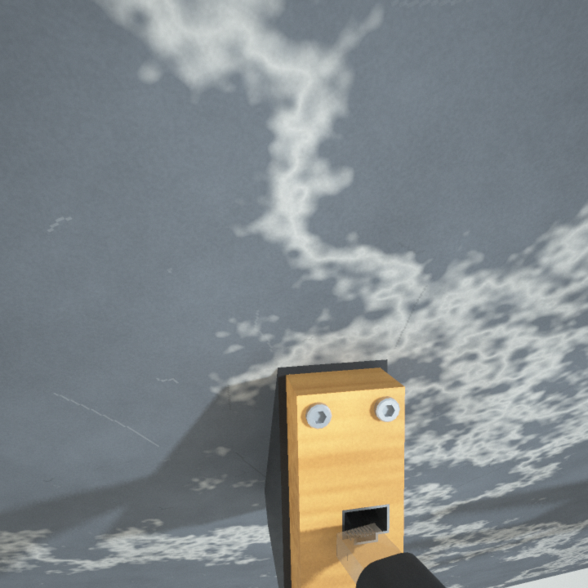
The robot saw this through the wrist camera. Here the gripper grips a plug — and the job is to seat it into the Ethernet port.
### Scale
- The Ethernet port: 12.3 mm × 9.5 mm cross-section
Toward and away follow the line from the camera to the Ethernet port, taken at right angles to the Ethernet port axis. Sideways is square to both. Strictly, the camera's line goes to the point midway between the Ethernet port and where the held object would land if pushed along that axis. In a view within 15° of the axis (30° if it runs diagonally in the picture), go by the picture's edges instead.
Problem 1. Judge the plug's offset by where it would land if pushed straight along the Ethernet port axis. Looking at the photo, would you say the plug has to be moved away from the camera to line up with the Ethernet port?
No
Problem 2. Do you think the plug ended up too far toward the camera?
No
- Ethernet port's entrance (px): (366, 521)
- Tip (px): (355, 539)
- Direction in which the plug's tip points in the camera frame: [-0.37, -0.08, 0.93]
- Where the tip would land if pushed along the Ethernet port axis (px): (352, 532)
